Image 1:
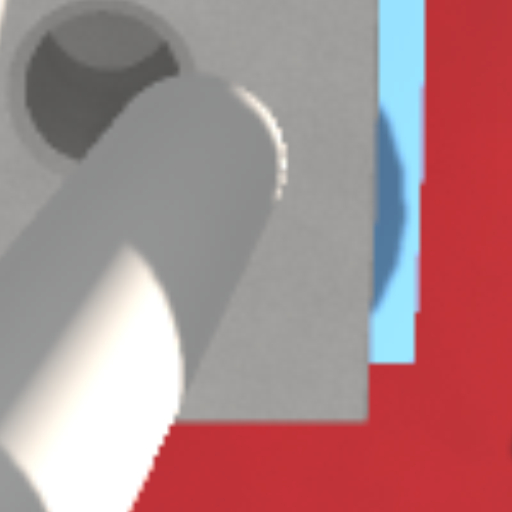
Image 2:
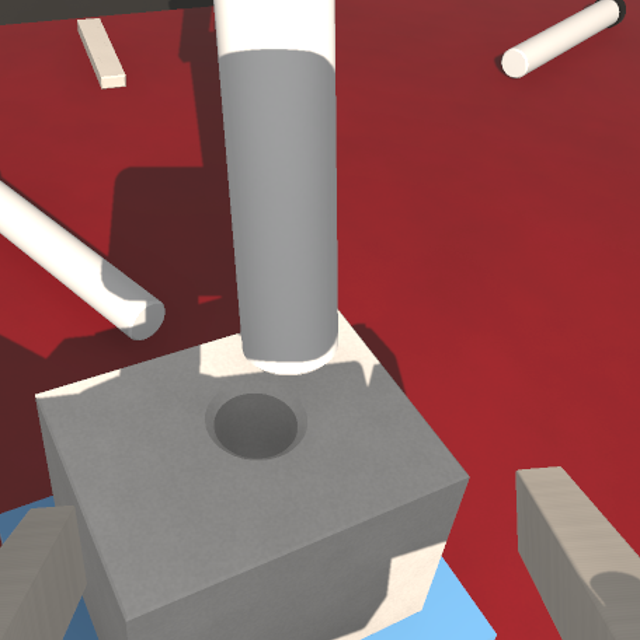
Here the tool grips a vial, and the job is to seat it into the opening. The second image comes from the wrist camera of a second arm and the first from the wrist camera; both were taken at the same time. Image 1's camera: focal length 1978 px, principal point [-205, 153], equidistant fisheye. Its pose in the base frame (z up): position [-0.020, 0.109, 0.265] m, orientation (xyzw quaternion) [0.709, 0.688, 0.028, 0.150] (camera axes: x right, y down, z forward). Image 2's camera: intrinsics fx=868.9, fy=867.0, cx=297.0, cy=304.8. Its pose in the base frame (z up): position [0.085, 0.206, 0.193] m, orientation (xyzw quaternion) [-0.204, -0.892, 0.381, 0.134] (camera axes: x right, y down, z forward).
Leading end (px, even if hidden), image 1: [199, 158]
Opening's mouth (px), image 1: [102, 92]
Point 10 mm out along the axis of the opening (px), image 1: [101, 114]
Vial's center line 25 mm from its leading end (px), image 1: [146, 240]
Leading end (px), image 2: [290, 349]
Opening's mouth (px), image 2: [256, 418]
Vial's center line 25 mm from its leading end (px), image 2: [284, 223]
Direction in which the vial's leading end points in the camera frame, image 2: [0.03, 0.84, 0.54]
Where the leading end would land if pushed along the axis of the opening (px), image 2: [278, 452]
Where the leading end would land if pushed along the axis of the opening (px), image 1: [191, 89]
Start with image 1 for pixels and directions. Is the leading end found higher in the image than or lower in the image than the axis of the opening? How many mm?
0.8 mm higher
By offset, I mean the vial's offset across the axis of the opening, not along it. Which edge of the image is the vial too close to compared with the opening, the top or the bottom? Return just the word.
top
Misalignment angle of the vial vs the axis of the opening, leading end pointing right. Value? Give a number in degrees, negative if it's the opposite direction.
12
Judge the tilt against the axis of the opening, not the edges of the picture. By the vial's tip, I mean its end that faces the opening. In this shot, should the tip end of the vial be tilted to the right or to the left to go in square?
It should be tilted to the left.
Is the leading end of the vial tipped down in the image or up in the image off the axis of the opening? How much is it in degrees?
2° up
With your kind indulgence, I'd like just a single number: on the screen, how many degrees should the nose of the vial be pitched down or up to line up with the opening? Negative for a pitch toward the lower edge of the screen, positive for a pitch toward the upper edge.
-2°
